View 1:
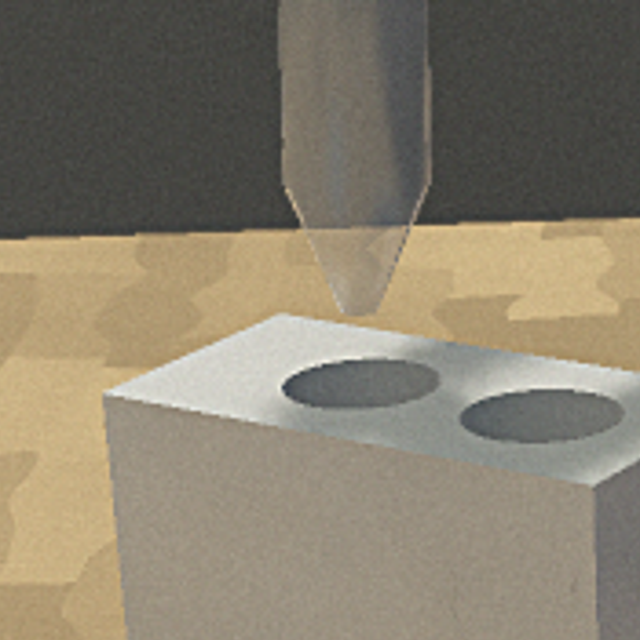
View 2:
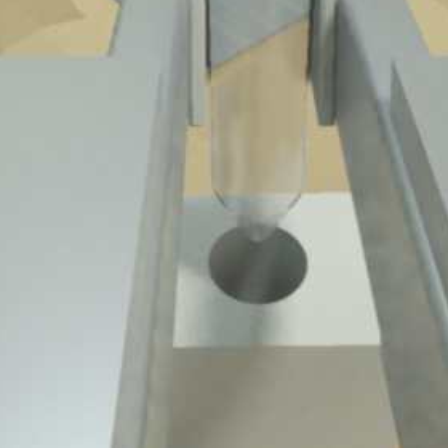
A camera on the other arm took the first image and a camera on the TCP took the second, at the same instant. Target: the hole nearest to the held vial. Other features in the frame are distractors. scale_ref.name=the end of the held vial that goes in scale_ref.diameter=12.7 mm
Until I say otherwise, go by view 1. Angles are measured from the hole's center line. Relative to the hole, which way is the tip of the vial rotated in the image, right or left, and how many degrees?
Left, 2.5 degrees
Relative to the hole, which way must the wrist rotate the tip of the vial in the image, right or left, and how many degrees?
Right, 2.5 degrees
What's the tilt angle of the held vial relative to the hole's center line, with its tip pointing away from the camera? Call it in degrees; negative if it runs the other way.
-2.1
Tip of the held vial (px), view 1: (358, 311)
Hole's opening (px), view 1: (361, 383)
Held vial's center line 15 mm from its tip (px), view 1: (356, 141)
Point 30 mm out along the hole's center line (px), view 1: (340, 47)
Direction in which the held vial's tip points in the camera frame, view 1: [0.01, 0.91, 0.42]
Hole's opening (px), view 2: (257, 262)
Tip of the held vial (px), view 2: (258, 231)
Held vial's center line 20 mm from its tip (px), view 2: (258, 135)
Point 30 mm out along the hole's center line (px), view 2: (261, 109)
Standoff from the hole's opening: 7 mm
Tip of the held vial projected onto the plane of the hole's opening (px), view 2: (257, 263)
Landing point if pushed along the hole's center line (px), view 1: (363, 383)
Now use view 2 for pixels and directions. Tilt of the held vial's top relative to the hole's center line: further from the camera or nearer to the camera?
Nearer
